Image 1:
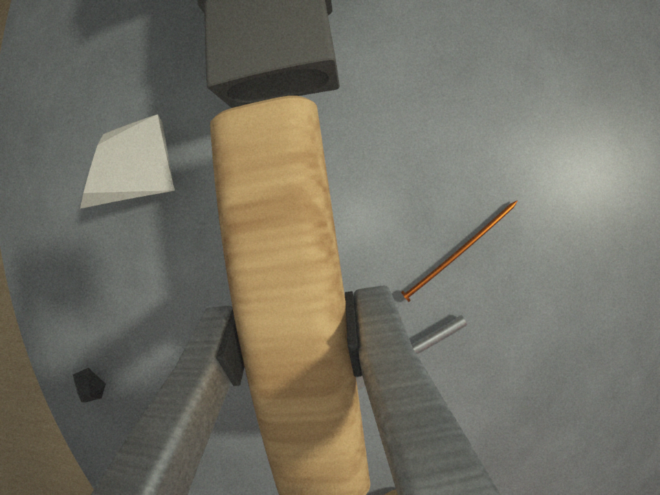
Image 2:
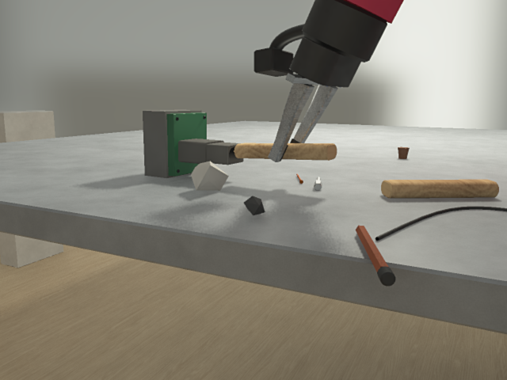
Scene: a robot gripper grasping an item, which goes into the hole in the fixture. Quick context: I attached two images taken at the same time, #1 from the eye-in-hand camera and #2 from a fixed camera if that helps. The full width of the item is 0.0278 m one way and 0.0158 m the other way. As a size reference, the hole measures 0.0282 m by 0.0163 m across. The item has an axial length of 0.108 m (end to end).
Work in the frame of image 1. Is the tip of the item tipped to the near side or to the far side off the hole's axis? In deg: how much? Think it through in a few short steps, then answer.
If it were straight, the item would be seen about 70° from end-on
It's seen about 67° from end-on
Its back end leans 70 - 67 = 3° to the near side, so its tip points to the far side
Answer: Far side, 3 degrees
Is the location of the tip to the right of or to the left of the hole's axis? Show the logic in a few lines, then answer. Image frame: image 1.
Tip at [262, 112], hole at [277, 86]
Gap along the axis ≈ 8.5 mm
Pushed straight in, it lands at [259, 82]
Its miss has a component of 17.6 px left
Scale that way ≈ 3.77 px/mm
Offset = 17.6 / 3.77 = 4.7 mm
Answer: Left
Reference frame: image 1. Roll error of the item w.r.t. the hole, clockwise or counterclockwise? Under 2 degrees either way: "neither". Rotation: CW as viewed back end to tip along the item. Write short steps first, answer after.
Across its tip, its midline runs from [217, 123] to [310, 102]
Matched to the hole, that would run from [217, 123] to [310, 102]
So it's rolled about 0°
Answer: neither
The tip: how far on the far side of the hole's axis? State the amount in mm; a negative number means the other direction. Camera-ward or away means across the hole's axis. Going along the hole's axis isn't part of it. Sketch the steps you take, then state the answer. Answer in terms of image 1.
Image 1: tip at [262, 112], hole at [277, 86]
Image 2: tip at [240, 150], hole at [235, 154]
Let g be the gap along the axis, d the offset away from image 1's camera, and s the offset to the right in image 1
s ≈ -4.7 mm
In image 1 it looks 6.1 mm out along the axis: 0.91 g + 0.41 d + 0.01 s = 6.1
In image 2 it looks -4.3 mm across the axis (down is positive): 1.0 d + 0.07 s = -4.3
Solving: g = 8.5 mm, d = -4.0 mm
Answer: -4.0
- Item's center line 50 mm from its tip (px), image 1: [289, 310]
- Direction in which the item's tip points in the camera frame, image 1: [-0.14, -0.99, -0.03]
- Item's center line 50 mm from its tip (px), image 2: [280, 151]
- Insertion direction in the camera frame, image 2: [-0.85, -0.12, 0.52]
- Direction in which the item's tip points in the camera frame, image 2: [-0.85, -0.06, 0.52]
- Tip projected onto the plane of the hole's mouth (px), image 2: [234, 150]
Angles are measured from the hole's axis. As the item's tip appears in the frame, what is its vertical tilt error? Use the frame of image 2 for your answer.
Tip tilted down
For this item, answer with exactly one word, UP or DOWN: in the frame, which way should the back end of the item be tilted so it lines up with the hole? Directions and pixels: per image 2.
DOWN
